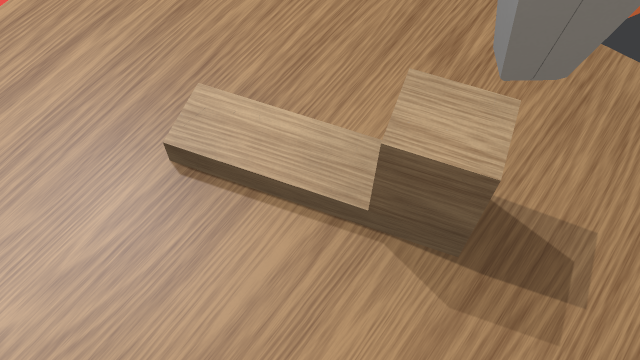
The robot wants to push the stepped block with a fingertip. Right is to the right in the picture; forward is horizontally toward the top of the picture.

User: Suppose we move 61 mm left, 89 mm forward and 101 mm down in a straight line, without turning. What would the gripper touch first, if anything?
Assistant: Nothing
